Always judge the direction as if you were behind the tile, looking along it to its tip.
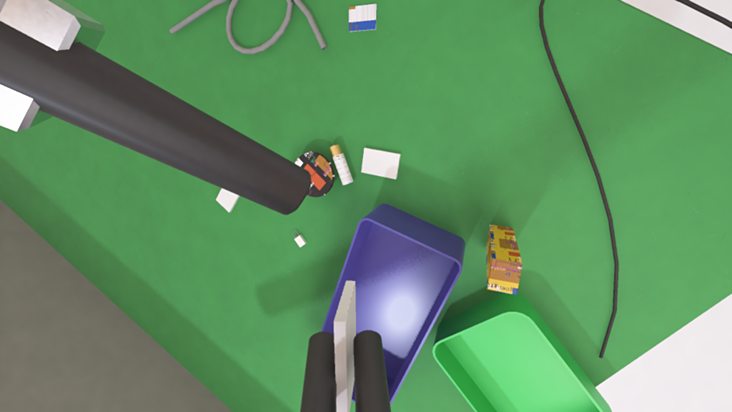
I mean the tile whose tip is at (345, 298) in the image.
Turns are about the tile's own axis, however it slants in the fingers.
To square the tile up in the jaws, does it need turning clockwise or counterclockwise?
Clockwise
